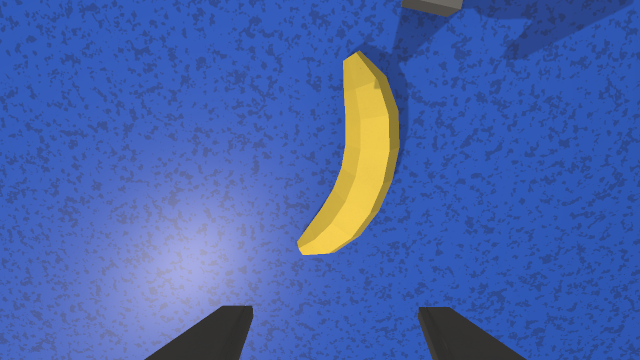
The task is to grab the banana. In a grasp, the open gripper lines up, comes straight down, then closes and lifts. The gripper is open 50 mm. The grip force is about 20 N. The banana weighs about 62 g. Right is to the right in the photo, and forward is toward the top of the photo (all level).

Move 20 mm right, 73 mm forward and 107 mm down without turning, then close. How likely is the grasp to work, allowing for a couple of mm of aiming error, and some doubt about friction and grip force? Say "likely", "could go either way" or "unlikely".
unlikely
